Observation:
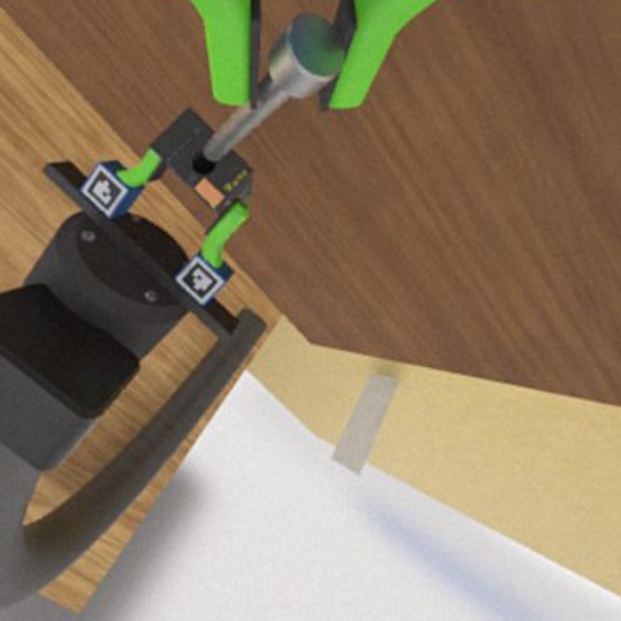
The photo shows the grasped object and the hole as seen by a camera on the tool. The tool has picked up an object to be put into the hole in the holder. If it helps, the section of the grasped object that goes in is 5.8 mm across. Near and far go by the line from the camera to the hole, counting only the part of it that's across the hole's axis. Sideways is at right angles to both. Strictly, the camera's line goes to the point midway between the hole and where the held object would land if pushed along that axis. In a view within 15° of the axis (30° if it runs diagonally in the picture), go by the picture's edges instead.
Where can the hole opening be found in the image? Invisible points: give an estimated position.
(204, 162)
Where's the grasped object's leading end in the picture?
(212, 152)
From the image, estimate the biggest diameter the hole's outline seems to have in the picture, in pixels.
25 px
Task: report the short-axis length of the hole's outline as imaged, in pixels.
24 px
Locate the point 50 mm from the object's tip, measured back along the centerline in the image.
(282, 81)
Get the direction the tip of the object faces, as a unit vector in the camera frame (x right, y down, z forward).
[-0.41, 0.04, 0.91]
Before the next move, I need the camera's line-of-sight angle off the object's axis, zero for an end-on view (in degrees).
21°
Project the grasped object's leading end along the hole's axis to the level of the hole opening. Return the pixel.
(214, 157)
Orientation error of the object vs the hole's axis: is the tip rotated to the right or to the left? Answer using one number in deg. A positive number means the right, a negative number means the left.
-18
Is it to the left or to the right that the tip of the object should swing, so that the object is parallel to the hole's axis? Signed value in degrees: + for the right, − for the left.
+18
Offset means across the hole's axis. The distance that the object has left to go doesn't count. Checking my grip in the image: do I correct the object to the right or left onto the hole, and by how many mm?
Left, 3.8 mm
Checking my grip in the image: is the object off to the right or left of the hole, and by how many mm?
Right, 3.8 mm
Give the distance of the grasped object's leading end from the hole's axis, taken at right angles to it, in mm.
3.8 mm
